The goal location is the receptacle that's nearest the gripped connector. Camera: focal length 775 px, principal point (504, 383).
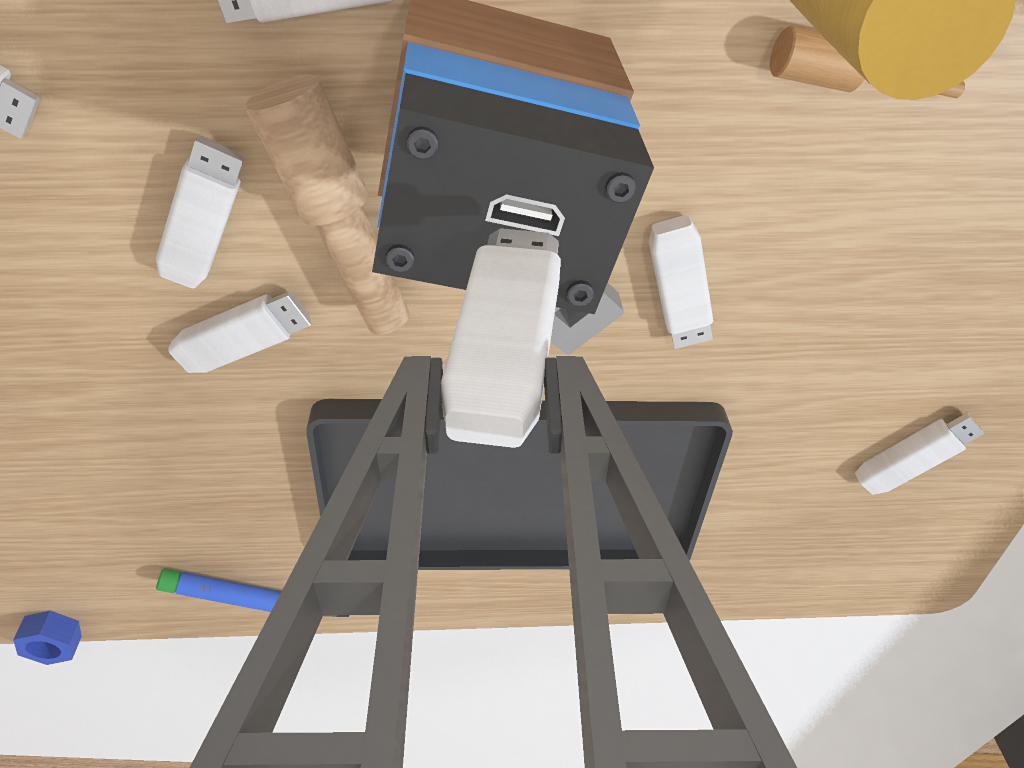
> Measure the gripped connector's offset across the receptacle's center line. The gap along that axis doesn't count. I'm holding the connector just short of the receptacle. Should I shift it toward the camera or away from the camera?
I should shift it away from the camera.

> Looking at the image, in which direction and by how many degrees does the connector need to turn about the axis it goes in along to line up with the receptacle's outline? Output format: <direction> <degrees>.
clockwise 14

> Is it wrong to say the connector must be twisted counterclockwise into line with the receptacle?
Yes

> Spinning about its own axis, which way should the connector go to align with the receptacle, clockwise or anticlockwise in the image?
It should go clockwise.

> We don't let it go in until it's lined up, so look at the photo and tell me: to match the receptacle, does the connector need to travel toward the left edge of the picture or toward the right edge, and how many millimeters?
Toward the right edge, 1.1 mm

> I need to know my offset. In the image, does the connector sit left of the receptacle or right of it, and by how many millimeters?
Left of it, 1.1 mm

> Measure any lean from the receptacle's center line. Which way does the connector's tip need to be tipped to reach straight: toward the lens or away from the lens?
Away from the lens, by 4°.

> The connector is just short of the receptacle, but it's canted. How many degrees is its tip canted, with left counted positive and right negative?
-11°
